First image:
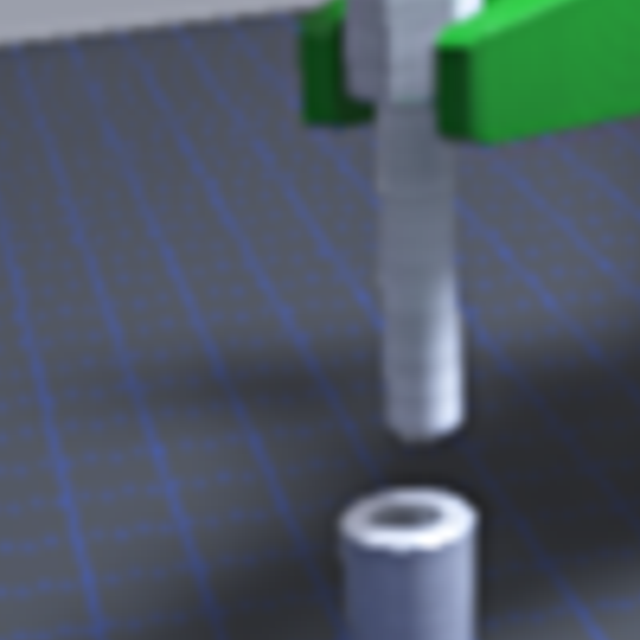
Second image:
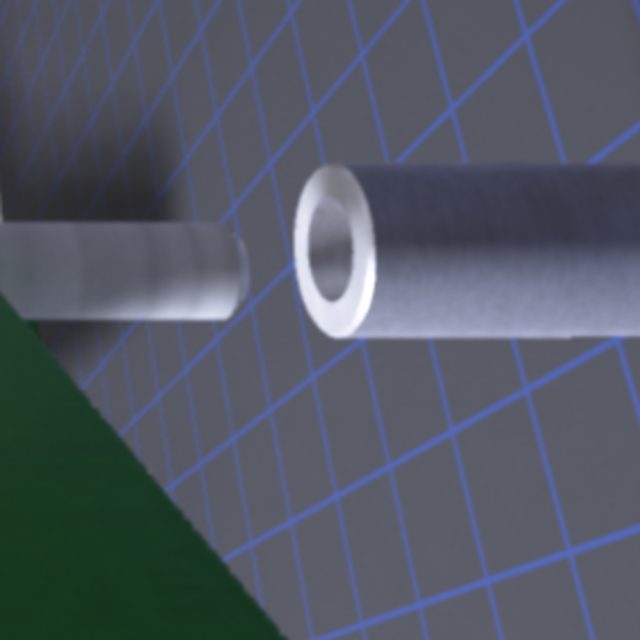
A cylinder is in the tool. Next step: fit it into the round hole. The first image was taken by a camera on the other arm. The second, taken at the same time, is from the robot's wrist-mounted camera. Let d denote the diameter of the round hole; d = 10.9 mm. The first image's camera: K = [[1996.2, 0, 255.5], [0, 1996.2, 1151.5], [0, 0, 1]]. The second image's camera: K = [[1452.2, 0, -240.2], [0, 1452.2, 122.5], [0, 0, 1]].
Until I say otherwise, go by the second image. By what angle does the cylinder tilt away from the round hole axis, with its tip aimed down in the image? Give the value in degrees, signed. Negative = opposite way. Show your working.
Tip at (236, 270)
20 mm back along its center line: (39, 270)
If it were straight, that would be at (39, 270)
The difference has a component of 0.0 px down in the image
At about 10.09 px/mm, that's 0.0 / 10.09 = 0.0 mm
Its back end leans asin(0.0 / 20) = 0° that way
Answer: 0
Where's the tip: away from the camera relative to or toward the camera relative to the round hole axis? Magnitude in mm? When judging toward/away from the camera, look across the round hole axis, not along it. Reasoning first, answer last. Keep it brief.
The second image: tip at (236, 270), round hole at (329, 249)
The first image: tip at (422, 430), round hole at (406, 516)
Let g be the gap along the axis, d the offset away from the second image's camera, and s the offset downward in the second image
s ≈ 2.1 mm
In the second image it looks 8.8 mm out along the axis: 0.91 g + 0.41 d = 8.8
In the first image it looks 11.2 mm out along the axis: 0.93 g - 0.37 d - 0.06 s = 11.2
Solving: g = 11.0 mm, d = -3.0 mm
Answer: toward, 3.0 mm
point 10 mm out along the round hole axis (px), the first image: (404, 445)
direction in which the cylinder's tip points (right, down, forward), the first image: [0.08, 0.77, 0.64]
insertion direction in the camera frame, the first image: [0.08, 0.77, 0.64]
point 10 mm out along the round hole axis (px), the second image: (234, 249)
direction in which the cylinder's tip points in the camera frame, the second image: [1.00, 0.00, 0.05]
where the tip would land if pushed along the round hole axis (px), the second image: (343, 270)
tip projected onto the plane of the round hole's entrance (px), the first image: (424, 508)
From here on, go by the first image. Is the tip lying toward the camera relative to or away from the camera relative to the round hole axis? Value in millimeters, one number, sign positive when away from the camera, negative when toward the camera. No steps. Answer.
2.7
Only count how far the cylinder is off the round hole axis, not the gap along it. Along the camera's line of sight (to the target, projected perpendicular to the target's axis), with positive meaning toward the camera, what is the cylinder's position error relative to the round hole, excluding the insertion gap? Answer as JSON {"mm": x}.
{"mm": -2.7}
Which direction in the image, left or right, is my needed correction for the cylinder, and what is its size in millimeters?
Left, 2.6 mm
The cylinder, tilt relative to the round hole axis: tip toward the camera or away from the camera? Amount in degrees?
0 degrees
